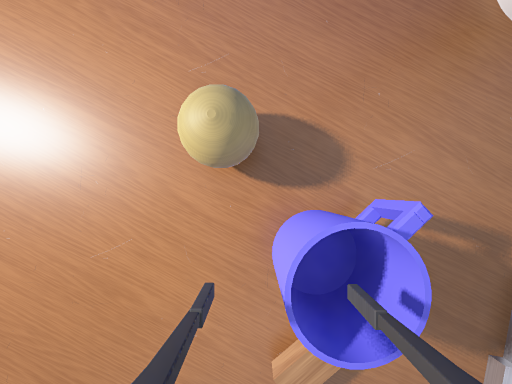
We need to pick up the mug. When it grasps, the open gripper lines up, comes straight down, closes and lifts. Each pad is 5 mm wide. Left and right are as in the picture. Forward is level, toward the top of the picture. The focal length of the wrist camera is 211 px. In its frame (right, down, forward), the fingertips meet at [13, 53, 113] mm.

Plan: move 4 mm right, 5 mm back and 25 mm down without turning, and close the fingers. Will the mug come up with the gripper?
Yes.
